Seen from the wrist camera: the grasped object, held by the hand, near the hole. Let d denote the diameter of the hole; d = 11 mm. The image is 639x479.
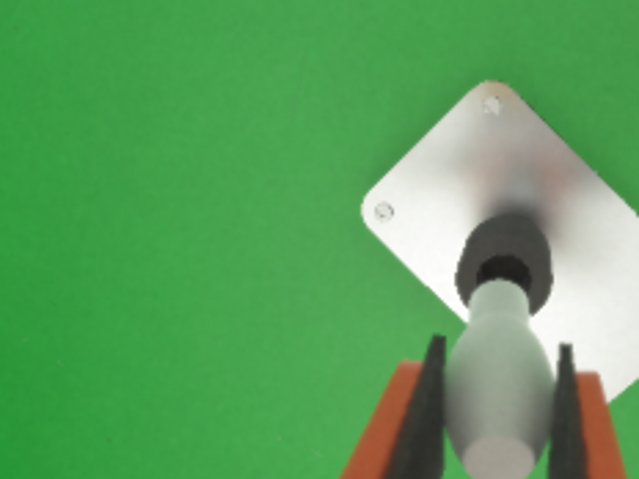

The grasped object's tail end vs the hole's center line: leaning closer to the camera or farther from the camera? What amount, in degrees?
2.6 degrees farther

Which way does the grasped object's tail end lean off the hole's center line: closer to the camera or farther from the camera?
farther

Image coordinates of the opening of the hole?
(503, 280)

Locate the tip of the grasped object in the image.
(499, 305)

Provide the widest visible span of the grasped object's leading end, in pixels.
56

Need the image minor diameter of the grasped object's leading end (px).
49

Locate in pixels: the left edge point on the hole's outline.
(476, 277)

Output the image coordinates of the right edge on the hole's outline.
(531, 284)

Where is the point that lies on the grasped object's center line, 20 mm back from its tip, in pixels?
(498, 359)

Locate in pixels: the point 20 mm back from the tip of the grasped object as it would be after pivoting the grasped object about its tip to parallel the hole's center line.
(492, 353)

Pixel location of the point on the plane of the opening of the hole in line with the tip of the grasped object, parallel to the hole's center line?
(501, 284)

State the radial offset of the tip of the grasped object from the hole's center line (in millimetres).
0.9
